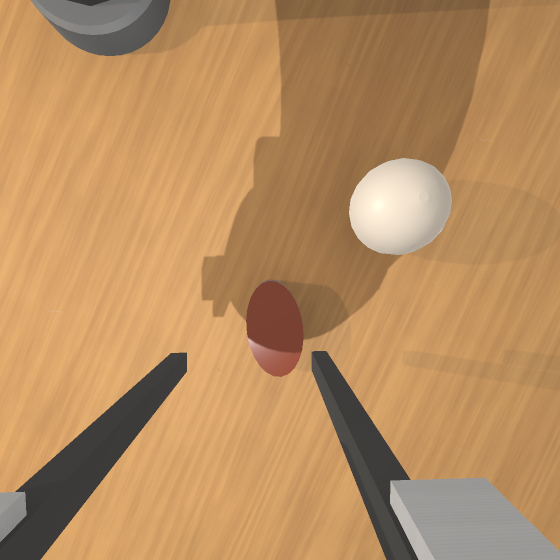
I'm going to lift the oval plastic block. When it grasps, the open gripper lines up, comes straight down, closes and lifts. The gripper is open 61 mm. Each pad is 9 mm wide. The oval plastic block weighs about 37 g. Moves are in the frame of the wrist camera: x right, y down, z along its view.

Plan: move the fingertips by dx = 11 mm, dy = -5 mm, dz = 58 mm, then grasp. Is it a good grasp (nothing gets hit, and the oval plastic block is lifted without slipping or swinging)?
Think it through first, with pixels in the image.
Open fingertips: (232, 328) and (317, 327)
Their height above the table: 14 mm
Way in: clear.
The fingers overlap it by 6 mm from their tips.
Width at the pads: 39 mm
Once gripped, the pads press on it head-on.
Weight: about 37 g
Center of mass: (274, 326), 1 mm horizontally from the middle of where it's gripped
The pads can hold that.
Answer: Yes.

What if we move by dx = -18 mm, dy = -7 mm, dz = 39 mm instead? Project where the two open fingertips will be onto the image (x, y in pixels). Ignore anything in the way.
(180, 331) and (276, 330)

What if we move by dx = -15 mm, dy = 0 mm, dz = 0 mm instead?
(156, 361) and (281, 360)

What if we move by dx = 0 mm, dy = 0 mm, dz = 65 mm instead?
(218, 334) and (300, 333)

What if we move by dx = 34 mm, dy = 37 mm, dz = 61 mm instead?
(264, 386) and (348, 385)
